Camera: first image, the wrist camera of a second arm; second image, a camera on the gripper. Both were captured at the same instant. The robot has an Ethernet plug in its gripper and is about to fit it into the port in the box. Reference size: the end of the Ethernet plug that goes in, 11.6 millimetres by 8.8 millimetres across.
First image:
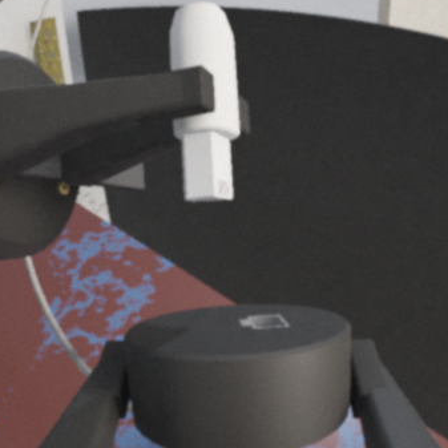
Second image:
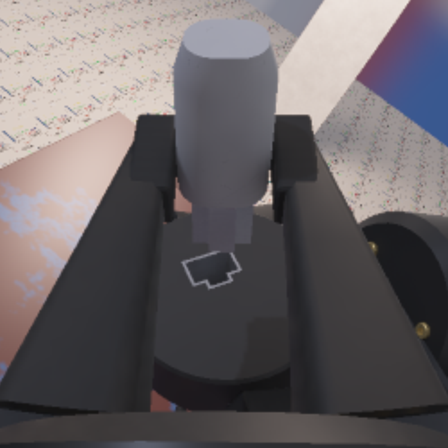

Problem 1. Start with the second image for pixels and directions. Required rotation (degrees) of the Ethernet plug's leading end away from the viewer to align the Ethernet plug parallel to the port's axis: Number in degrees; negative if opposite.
-1
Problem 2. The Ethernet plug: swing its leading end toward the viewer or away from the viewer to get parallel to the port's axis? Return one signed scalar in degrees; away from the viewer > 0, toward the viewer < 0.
-1
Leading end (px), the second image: (221, 231)
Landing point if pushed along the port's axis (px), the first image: (217, 321)
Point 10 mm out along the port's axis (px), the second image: (212, 242)
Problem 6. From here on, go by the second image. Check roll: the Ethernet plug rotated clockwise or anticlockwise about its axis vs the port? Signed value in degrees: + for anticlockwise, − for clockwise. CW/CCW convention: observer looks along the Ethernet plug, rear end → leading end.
-23
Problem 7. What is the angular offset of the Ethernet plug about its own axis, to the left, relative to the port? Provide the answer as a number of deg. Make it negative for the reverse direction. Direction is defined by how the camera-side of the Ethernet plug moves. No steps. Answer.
23
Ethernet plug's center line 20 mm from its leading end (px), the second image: (223, 163)
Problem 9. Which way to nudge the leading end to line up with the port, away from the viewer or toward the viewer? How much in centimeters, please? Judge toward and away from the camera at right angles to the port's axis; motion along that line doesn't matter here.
Away, 1.17 cm
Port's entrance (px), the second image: (211, 266)
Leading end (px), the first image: (210, 198)
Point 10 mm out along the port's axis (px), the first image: (265, 279)
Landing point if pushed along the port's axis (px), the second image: (218, 305)
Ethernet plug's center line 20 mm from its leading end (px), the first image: (206, 116)
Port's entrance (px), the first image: (267, 321)
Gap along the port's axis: 2.92 cm
